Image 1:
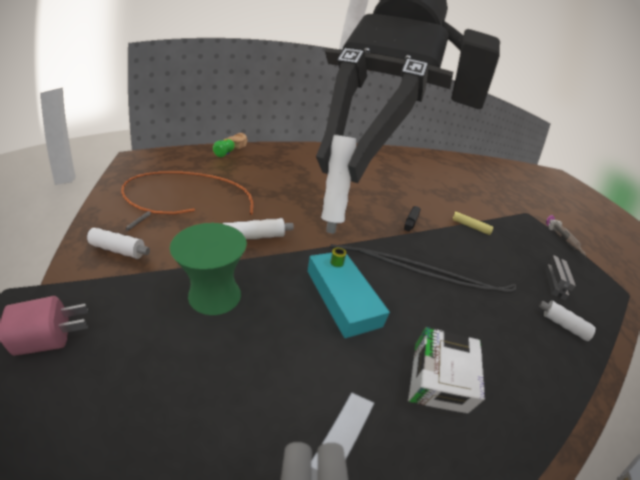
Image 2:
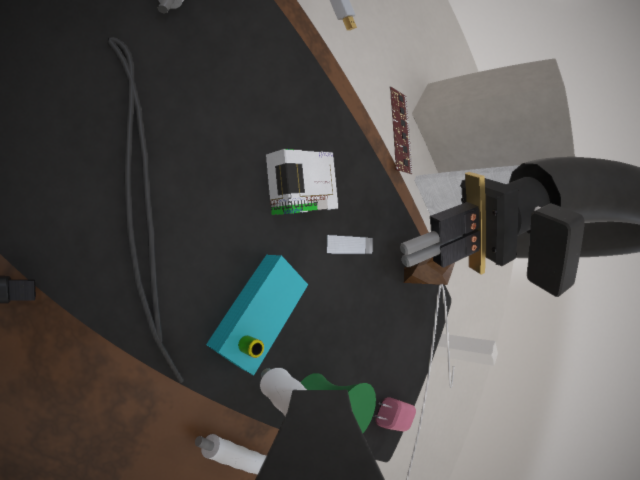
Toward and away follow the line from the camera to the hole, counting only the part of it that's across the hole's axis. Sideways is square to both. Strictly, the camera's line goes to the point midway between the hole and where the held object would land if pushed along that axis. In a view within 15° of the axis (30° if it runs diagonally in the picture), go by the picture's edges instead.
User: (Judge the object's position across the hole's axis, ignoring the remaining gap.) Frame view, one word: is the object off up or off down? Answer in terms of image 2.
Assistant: down
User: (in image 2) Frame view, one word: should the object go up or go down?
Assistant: up
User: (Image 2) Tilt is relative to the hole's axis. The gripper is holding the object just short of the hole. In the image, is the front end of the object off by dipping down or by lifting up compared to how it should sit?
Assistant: up
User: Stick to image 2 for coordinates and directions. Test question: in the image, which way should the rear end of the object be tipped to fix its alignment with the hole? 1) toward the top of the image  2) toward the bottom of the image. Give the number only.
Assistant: 1
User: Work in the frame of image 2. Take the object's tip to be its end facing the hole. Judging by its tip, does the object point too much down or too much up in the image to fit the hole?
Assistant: up
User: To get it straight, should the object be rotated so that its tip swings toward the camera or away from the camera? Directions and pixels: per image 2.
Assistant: Toward the camera
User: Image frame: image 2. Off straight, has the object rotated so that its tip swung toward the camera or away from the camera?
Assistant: Away from the camera
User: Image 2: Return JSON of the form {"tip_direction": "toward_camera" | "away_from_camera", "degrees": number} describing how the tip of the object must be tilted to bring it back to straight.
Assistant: {"tip_direction": "toward_camera", "degrees": 6.9}
